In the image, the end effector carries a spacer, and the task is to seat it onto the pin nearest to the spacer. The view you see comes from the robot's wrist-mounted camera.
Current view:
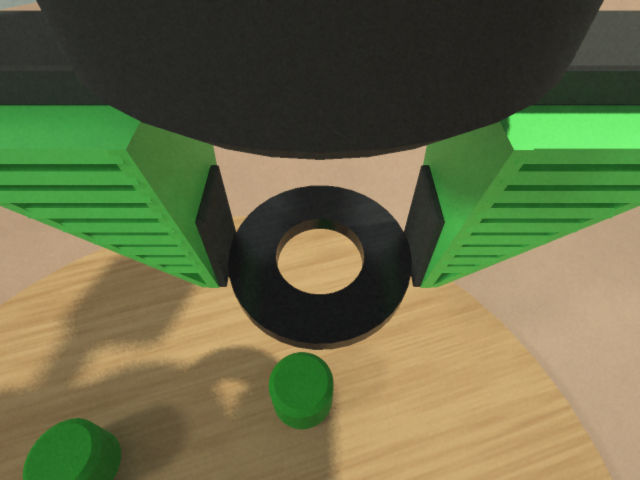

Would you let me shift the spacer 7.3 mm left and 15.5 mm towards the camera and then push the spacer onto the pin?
No. Swing the spacer's rear end 6° away from the camera, pivoting on its bottom. Then make that move, and push it straight on.
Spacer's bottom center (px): (320, 263)
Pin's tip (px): (301, 381)
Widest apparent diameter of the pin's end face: 55 px
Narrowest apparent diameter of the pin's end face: 53 px
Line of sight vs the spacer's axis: 30°
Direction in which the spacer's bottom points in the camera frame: [0.00, 0.55, 0.83]
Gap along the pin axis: 45.1 mm
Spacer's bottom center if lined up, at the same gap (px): (293, 317)
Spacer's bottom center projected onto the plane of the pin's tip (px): (320, 336)
